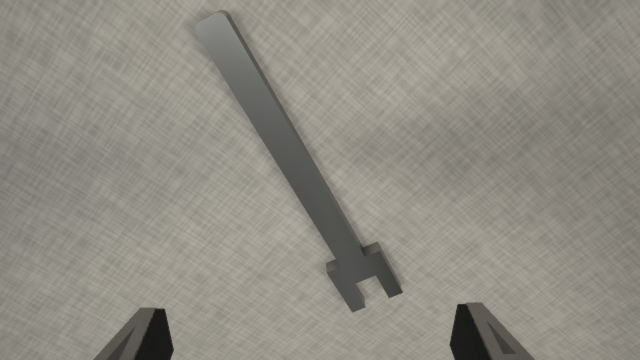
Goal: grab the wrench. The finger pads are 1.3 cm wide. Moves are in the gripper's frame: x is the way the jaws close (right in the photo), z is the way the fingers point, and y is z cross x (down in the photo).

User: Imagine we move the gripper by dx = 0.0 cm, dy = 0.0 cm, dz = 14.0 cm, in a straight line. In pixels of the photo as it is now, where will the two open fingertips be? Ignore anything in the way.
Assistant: (246, 121) and (374, 120)

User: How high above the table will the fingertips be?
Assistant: -1.5 cm

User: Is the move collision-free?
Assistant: No.

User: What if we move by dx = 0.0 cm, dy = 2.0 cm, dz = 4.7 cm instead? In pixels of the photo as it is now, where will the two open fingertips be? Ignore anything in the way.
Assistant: (215, 266) and (404, 263)

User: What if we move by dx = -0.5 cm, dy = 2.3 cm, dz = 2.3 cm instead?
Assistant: (185, 325) and (402, 322)

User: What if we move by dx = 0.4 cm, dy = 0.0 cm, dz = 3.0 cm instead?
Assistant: (212, 251) and (437, 248)
